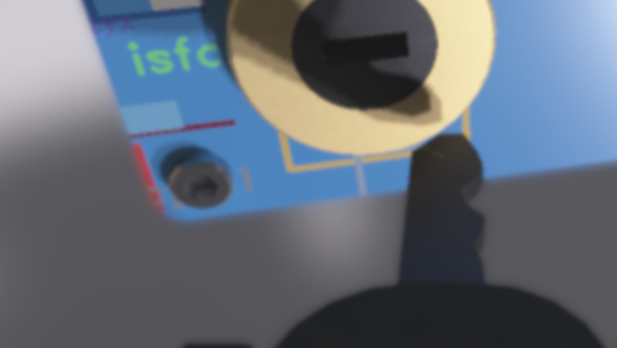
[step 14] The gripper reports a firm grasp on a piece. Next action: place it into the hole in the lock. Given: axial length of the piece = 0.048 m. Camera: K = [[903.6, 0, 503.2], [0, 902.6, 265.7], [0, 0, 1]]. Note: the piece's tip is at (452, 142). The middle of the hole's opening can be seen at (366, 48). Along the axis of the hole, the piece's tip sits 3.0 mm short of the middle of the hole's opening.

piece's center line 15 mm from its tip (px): (446, 245)
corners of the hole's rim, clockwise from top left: (320, 40), (407, 31), (409, 56), (325, 66)
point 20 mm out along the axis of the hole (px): (392, 180)
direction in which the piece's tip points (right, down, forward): [-0.01, -0.70, 0.71]
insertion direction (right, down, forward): [-0.21, -0.68, 0.70]
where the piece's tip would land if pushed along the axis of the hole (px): (447, 125)
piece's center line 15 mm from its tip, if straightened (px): (481, 242)

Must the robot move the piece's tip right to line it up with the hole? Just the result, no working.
no

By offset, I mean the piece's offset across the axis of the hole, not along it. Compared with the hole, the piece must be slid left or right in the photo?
Left

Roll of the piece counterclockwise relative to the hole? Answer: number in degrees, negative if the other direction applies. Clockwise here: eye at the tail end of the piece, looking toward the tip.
0

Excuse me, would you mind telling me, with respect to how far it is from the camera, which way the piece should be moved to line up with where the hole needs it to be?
Nearer the camera

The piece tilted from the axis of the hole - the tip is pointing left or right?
right

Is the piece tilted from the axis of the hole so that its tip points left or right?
right
